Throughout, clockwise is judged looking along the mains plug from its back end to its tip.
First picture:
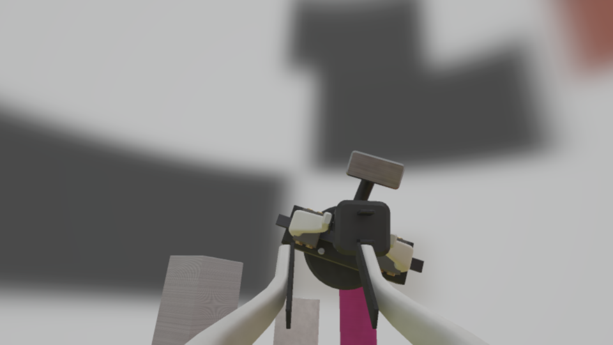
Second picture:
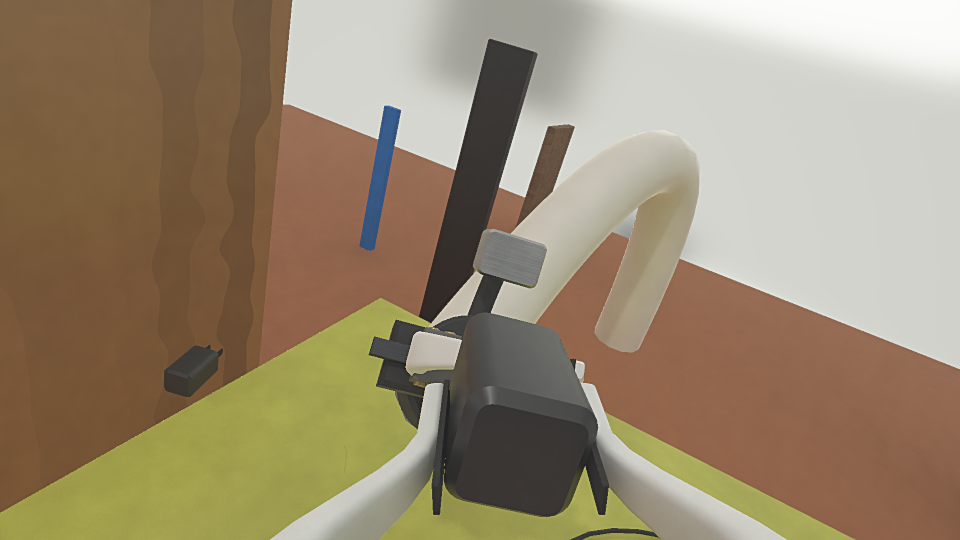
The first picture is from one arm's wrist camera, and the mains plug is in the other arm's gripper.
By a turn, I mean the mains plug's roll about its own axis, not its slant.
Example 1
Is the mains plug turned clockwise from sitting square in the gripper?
Yes

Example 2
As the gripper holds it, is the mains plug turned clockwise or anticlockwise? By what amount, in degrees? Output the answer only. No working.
Clockwise, 15.1°

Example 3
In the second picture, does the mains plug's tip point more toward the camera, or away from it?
Away
